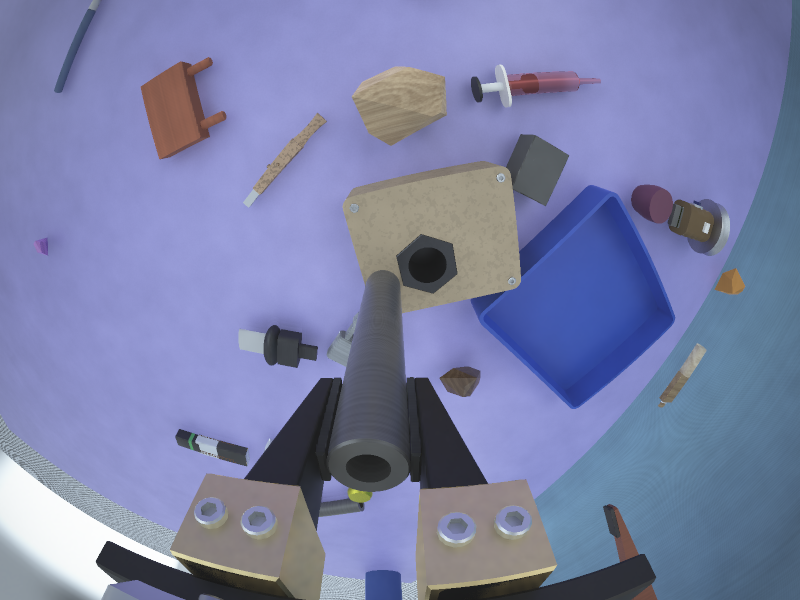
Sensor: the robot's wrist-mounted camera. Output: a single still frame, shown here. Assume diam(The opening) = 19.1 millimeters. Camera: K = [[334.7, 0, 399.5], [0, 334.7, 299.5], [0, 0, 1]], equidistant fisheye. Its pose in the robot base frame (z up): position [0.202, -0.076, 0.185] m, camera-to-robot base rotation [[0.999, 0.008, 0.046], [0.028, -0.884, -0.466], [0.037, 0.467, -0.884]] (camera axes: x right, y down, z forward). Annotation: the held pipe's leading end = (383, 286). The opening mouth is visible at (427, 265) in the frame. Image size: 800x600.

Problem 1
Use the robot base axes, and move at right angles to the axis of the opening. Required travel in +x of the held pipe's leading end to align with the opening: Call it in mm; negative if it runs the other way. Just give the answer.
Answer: +22.0
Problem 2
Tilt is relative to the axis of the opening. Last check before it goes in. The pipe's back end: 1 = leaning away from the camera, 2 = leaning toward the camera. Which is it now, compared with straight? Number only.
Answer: 2
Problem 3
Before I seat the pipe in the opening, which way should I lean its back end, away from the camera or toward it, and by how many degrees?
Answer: Away from the camera, by 6.7 degrees.
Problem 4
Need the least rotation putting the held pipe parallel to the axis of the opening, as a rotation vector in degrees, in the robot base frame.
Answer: [7, 1, 0]
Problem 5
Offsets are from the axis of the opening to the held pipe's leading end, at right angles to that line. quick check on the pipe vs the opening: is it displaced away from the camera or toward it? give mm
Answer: away from the camera, 7.4 mm
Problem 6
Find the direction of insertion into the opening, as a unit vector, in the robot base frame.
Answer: [0.00, 0.00, -1.00]
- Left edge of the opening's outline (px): (408, 267)
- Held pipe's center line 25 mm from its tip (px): (381, 305)
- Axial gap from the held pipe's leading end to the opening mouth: 2.3 mm
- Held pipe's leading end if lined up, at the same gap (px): (428, 267)
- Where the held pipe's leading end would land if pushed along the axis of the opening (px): (383, 284)
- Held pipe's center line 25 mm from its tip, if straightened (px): (382, 311)
